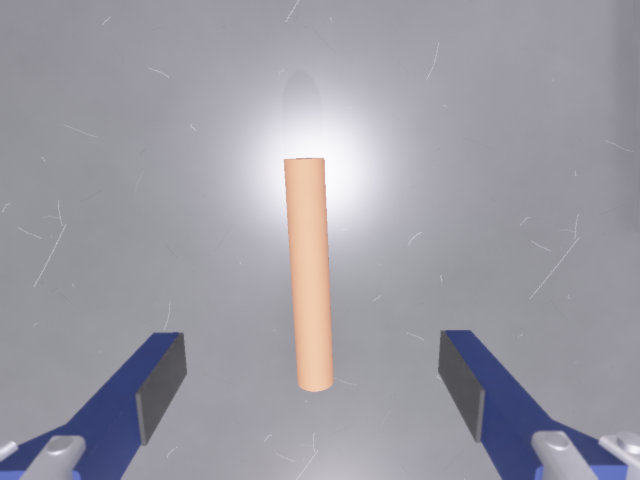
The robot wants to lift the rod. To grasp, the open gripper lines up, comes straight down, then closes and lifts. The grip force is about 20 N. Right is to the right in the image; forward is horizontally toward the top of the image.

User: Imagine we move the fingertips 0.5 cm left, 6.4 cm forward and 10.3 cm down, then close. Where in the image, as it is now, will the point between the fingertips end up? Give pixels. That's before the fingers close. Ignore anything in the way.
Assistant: [304, 152]

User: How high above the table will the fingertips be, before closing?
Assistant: 0.6 cm

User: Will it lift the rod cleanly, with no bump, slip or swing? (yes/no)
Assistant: yes

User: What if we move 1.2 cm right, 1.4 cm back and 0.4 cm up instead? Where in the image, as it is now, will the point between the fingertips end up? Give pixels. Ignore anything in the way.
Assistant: [348, 396]

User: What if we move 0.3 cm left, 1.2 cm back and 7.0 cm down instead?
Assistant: [307, 305]

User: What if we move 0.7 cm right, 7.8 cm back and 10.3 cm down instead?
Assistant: [325, 384]

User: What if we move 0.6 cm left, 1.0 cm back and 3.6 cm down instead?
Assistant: [298, 331]
